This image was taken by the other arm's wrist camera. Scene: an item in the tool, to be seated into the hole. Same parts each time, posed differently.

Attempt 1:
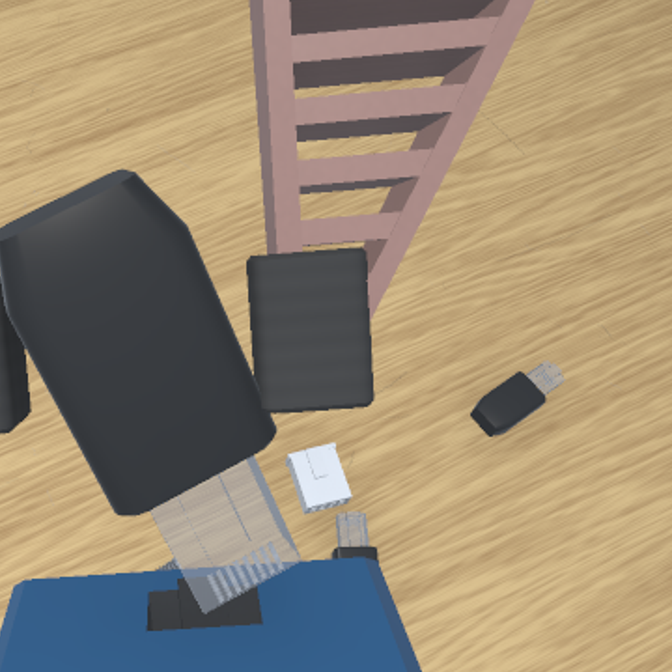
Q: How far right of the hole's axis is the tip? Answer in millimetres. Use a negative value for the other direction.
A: 5

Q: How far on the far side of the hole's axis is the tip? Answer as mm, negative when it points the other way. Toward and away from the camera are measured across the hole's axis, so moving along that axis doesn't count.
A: 0

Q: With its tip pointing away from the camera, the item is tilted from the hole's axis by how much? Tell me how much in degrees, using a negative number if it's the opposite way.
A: 2

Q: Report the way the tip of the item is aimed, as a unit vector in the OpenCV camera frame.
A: [0.41, 0.85, 0.34]

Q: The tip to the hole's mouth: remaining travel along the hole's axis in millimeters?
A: 4 mm

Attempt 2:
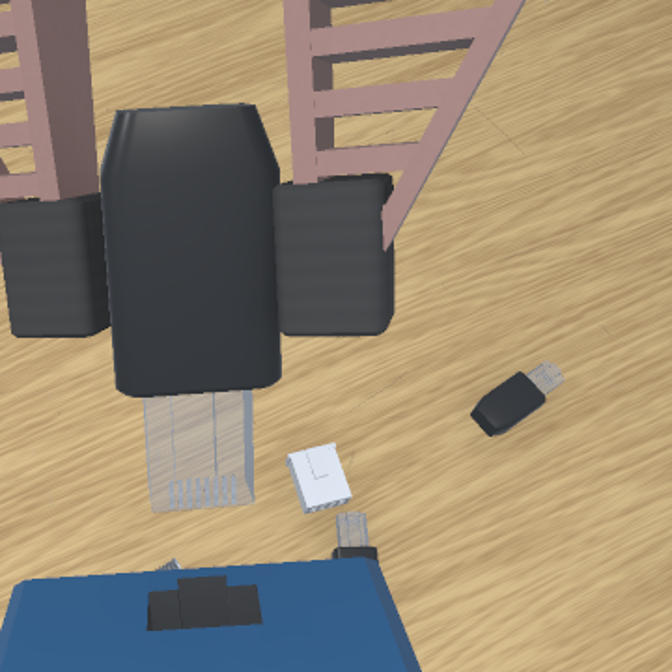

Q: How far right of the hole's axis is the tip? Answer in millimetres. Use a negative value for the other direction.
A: 1

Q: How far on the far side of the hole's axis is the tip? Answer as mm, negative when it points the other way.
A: 10

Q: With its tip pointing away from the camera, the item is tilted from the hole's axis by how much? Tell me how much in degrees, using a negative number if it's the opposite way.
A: -1

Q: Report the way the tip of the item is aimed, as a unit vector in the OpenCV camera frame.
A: [0.05, 0.94, 0.33]

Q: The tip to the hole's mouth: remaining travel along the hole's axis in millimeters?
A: 8 mm

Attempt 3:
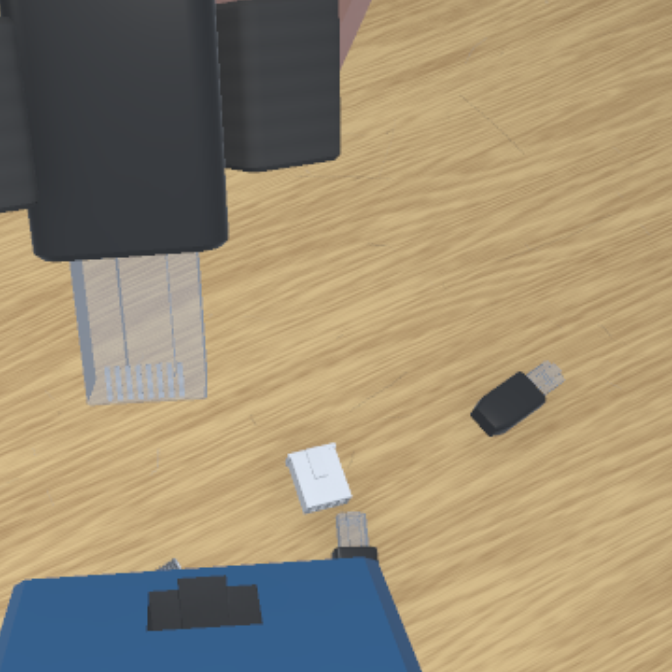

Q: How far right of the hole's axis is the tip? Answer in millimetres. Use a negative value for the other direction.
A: -4

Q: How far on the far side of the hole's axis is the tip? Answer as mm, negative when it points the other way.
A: 2

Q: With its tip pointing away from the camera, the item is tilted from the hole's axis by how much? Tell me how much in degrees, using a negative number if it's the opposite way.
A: 0

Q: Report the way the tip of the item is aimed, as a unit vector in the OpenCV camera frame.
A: [0.09, 0.93, 0.35]

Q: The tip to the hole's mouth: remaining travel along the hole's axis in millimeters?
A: 25 mm

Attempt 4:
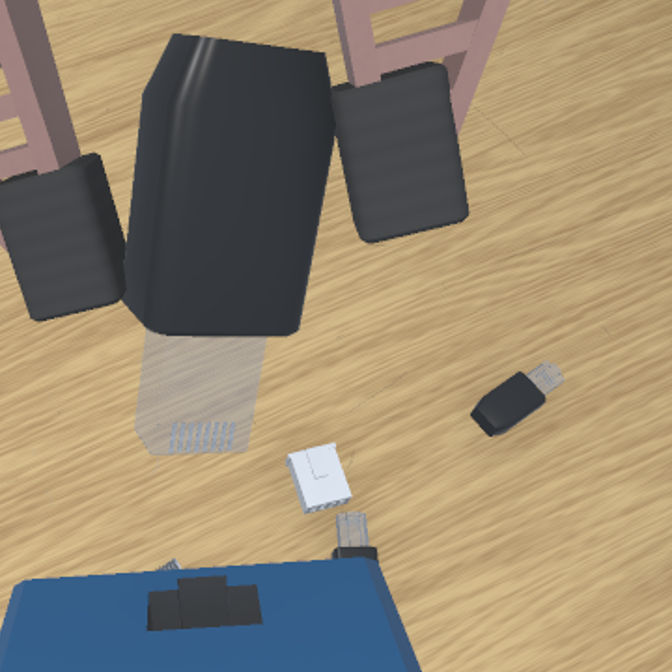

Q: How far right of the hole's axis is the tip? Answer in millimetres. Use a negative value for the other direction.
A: 0

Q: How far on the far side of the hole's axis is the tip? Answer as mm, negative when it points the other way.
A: 12

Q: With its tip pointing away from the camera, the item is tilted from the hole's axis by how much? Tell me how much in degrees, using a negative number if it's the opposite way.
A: 1

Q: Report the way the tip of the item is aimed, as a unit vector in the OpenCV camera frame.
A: [-0.12, 0.92, 0.36]

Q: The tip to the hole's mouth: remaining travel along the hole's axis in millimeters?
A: 14 mm
